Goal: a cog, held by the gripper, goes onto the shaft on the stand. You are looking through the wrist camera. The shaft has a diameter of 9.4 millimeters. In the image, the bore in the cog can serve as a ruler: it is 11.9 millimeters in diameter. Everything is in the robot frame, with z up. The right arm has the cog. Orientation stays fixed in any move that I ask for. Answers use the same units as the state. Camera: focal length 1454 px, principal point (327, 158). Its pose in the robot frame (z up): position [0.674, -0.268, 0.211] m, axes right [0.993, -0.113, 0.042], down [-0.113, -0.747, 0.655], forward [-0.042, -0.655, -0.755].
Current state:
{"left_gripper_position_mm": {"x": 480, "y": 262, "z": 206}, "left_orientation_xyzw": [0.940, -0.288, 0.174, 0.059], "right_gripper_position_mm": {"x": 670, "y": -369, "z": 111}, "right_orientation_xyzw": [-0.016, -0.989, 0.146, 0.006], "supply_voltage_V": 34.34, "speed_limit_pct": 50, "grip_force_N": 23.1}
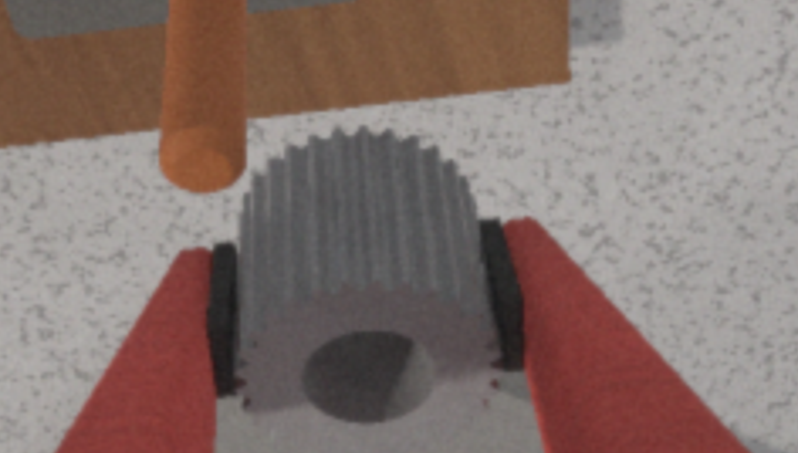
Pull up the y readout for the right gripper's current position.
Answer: -369 mm

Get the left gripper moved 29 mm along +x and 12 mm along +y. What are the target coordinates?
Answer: {"x": 509, "y": 274, "z": 206}

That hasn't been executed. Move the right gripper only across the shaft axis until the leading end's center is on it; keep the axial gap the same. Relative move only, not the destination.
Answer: {"x": -16, "y": 0, "z": 0}

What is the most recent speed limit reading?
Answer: 50%
